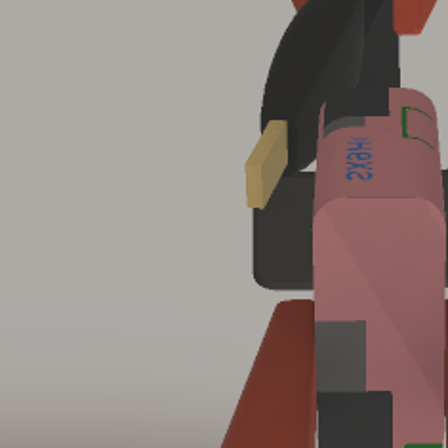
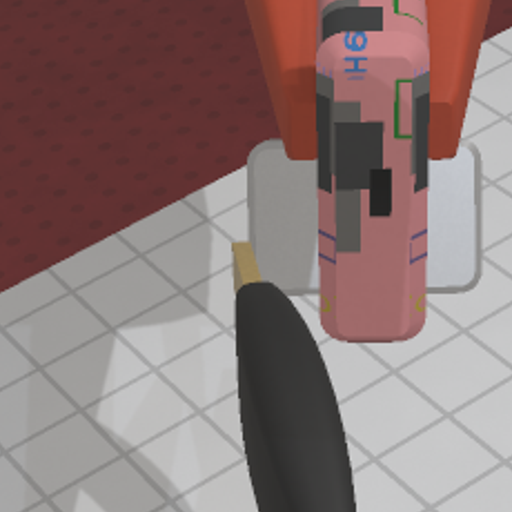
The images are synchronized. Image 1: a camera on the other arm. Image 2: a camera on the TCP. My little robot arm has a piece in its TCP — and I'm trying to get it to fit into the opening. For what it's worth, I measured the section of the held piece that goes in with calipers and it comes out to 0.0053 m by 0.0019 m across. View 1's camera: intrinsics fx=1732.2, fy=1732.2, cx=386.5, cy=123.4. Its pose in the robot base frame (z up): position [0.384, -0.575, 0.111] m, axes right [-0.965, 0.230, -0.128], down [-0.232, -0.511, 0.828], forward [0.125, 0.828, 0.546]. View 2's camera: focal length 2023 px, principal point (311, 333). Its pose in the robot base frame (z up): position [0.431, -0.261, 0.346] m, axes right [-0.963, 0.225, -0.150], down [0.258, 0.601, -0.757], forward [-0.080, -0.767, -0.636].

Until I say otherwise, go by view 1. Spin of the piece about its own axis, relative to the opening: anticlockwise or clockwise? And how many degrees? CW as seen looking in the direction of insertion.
0°
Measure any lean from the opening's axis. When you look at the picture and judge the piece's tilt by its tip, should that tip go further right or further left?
The tip should go further right.
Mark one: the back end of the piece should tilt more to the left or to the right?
left
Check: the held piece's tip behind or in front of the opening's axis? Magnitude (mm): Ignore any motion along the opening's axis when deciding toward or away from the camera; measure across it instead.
In front, 2.0 mm
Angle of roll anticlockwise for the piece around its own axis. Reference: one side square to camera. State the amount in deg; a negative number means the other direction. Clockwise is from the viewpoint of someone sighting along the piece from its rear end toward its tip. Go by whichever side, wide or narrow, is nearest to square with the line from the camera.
-27
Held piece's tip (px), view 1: (254, 187)
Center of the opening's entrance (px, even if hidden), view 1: (386, 253)
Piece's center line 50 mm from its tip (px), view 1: (345, 20)
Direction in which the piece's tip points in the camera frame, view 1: [-0.18, 0.41, -0.89]
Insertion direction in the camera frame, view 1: [0.01, 0.43, -0.90]
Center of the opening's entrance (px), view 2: (380, 193)
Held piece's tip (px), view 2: (241, 263)
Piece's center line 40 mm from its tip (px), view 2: (306, 489)
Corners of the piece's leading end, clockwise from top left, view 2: (231, 241), (249, 239), (251, 285), (233, 286)
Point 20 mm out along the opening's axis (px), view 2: (382, 291)
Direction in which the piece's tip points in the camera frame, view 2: [-0.17, -0.51, 0.84]
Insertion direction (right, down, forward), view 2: [0.02, -0.53, 0.85]
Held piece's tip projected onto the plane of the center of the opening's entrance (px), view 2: (245, 219)
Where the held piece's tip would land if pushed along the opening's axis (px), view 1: (248, 229)
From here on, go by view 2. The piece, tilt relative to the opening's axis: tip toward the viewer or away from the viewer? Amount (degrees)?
Away, 1°
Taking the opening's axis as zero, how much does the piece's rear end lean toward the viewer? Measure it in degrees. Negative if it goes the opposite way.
1
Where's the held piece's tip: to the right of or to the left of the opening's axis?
Left
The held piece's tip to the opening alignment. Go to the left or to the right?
Right
